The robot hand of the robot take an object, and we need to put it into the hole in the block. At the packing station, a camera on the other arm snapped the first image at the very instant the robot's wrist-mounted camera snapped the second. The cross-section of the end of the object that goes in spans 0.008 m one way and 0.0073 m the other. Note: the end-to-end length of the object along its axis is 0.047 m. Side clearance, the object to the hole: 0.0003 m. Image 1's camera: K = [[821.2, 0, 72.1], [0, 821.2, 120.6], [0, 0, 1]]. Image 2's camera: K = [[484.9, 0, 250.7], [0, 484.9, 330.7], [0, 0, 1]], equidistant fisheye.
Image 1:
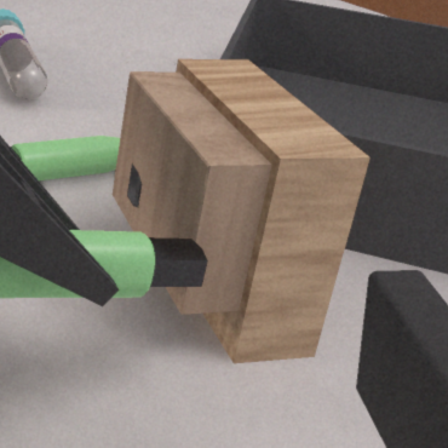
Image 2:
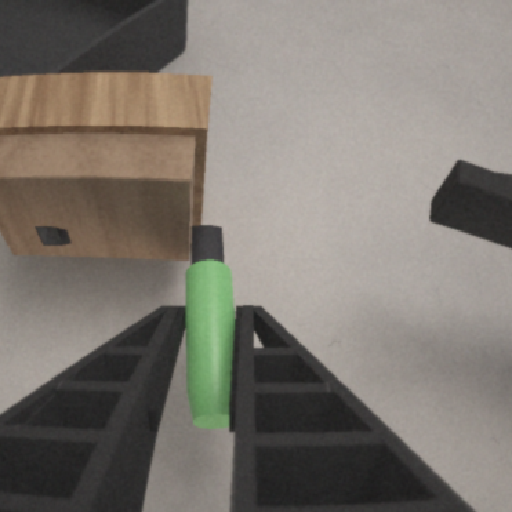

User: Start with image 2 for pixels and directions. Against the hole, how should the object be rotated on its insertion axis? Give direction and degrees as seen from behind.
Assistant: Clockwise 7°

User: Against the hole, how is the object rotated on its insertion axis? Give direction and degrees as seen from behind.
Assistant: Anticlockwise 7°

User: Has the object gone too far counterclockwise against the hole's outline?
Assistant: Yes

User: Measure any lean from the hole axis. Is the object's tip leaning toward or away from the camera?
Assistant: It's leaning away from the camera.

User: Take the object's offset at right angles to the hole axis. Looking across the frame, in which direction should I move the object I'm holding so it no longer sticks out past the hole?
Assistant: To the left.

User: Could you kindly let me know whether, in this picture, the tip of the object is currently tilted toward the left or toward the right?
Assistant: The tip is tilted toward the left.

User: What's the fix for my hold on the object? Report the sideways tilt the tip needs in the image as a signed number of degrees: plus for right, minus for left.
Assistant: 3°
